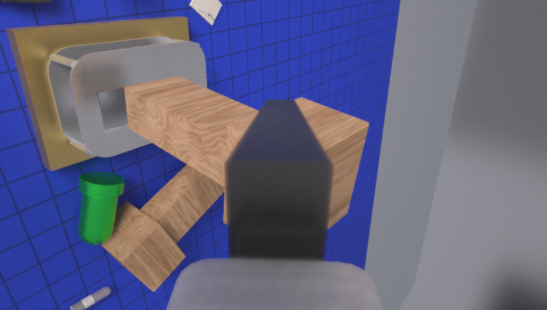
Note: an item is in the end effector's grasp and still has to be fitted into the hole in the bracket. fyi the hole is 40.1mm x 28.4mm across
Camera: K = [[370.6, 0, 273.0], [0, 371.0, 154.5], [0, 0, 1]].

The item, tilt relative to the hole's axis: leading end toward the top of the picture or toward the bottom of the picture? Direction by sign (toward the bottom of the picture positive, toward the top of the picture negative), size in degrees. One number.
-5
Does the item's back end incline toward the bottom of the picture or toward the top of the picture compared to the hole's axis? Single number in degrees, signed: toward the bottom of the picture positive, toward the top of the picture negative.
5
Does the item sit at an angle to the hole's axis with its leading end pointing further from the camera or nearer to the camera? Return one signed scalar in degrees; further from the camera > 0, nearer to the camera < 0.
-3
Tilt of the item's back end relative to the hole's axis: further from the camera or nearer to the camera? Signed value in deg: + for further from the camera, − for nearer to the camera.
3
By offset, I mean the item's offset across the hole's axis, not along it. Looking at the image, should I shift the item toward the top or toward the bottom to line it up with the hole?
Shift it toward the bottom of the image.
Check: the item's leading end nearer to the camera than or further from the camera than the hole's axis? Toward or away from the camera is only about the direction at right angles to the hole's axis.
nearer
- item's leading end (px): (153, 101)
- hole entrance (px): (128, 106)
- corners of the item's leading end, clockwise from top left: (124, 86), (177, 75), (178, 113), (128, 128)
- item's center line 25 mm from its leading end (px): (176, 113)
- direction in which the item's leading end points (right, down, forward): [-0.76, -0.38, 0.53]
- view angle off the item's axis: 39°
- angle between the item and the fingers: 52°
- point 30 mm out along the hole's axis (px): (152, 115)
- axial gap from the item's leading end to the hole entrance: 35 mm
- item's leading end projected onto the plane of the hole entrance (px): (125, 91)
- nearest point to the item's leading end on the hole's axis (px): (156, 117)
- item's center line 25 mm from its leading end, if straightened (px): (176, 109)
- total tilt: 6°
